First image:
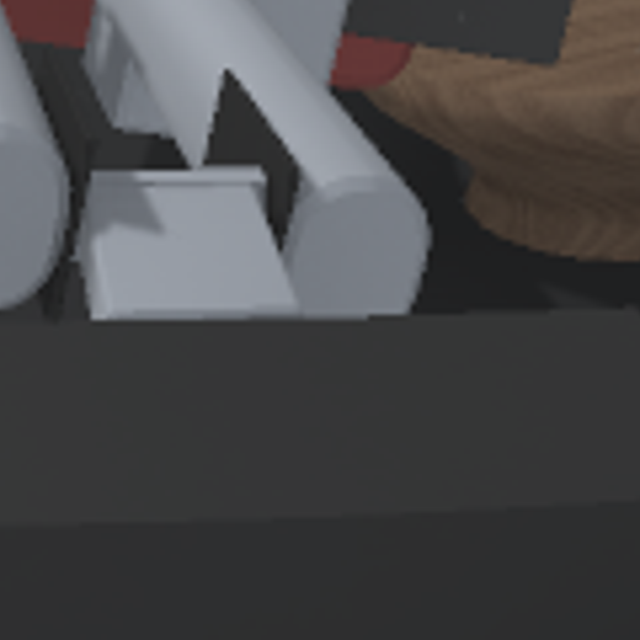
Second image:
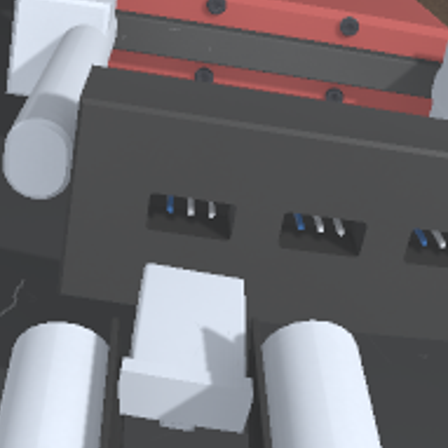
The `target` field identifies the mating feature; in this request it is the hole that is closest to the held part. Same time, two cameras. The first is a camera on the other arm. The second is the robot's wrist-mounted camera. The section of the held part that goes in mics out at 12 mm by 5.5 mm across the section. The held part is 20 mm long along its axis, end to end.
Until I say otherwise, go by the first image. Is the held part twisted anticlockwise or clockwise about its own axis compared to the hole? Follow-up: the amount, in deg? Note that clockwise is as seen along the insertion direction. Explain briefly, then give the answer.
Across its tip, its midline runs from [105, 353] to [300, 349]
Matched to the hole, that would run from [105, 351] to [300, 351]
So it's rolled about 1° clockwise
Final answer: clockwise, 1°
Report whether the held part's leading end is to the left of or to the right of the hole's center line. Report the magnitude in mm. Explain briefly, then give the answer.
Tip at [203, 351], hole at [262, 552]
Gap along the axis ≈ 19.2 mm
Pushed straight in, it lands at [260, 552]
Its miss has a component of 1.2 px to the left
Scale that way ≈ 19.15 px/mm
Offset = 1.2 / 19.15 = 0.1 mm
Final answer: left, 0.1 mm
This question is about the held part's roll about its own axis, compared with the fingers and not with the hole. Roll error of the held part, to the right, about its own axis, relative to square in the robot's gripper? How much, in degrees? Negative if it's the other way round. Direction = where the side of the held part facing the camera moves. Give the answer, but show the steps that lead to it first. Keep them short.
Across its tip, its midline runs from [105, 353] to [300, 349]
Square in the fingers, that would run from [107, 337] to [297, 364]
So it's rolled about 11° to the left
Final answer: -11
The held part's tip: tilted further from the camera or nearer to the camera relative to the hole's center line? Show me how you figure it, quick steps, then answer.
Tip at [203, 351]
20 mm back along its center line: [163, 211]
If it were straight, that would be at [157, 192]
The difference has a component of 19.5 px further from the camera
At about 12.42 px/mm, that's 19.5 / 12.42 = 1.6 mm
Its rear end leans asin(1.6 / 20) = 5° that way, so its tip points nearer to the camera
Final answer: nearer
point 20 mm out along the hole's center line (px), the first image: [202, 345]
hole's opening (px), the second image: [190, 217]
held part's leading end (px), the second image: [191, 288]
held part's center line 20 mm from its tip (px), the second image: [183, 400]
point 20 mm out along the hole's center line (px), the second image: [190, 291]
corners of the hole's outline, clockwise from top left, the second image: [150, 192], [237, 205], [230, 241], [144, 229]
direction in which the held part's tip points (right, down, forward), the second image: [0.05, -0.38, 0.92]
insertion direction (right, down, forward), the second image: [0.01, -0.31, 0.95]
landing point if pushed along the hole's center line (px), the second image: [191, 217]
